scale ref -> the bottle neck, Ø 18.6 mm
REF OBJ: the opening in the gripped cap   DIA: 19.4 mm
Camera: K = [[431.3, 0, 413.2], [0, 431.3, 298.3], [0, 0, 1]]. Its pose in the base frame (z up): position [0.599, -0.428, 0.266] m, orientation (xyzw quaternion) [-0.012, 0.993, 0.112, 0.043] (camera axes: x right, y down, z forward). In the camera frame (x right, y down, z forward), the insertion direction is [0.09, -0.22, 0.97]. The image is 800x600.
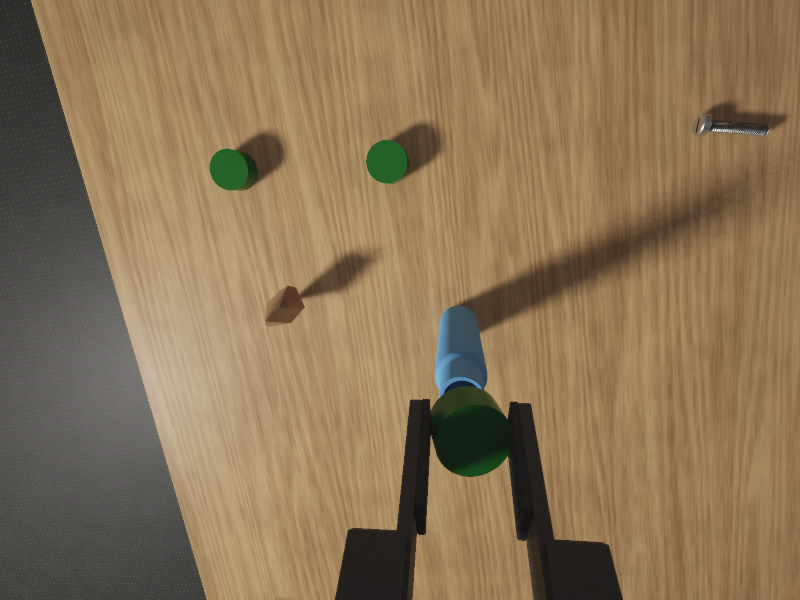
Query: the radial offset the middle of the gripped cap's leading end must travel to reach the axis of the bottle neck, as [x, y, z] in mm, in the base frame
[-0.2, 7.1, 0.0]

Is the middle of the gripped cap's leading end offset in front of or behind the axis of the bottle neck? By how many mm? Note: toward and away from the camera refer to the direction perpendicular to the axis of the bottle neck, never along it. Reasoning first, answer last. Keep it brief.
Leading end at (464, 419), bottle neck at (462, 398)
Gap along the axis ≈ 30.2 mm
Pushed straight on, it lands at (462, 381)
Its miss has a component of 16.8 px toward the viewer
Scale that way ≈ 2.36 px/mm
Offset = 16.8 / 2.36 = 7.1 mm
=> In front, 7.1 mm

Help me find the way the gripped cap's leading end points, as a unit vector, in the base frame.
[0.19, 0.00, -0.98]

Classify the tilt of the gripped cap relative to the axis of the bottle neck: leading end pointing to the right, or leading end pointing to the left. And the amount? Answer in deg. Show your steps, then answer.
Leading end at (464, 419)
10 mm back along its center line: (471, 435)
If it were straight, that would be at (465, 435)
The difference has a component of 6.5 px to the right
At about 3.34 px/mm, that's 6.5 / 3.34 = 1.9 mm
Its back end leans asin(1.9 / 10) = 11° that way, so its leading end points to the left
=> Left, 11°

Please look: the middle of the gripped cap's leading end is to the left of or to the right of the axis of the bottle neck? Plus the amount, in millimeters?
Right, 0.4 mm

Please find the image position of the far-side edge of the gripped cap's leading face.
(465, 451)

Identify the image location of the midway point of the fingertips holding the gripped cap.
(468, 415)

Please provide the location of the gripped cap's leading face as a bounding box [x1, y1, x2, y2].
[428, 385, 499, 452]

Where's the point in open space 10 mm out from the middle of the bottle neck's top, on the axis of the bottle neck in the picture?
(462, 410)

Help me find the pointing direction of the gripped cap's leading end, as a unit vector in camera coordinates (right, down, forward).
[-0.11, -0.22, 0.97]
